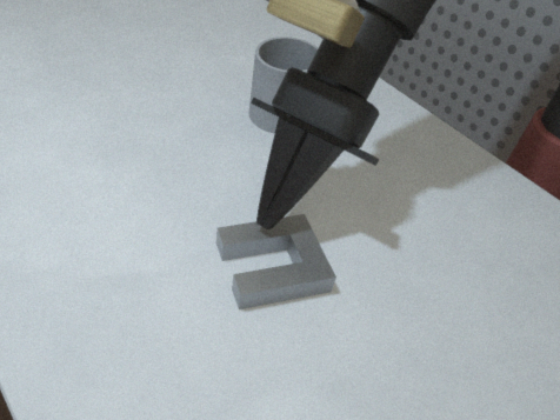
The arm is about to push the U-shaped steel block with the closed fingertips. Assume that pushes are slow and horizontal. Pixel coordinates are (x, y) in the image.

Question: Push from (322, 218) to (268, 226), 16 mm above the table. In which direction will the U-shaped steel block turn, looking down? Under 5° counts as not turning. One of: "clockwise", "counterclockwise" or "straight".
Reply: counterclockwise
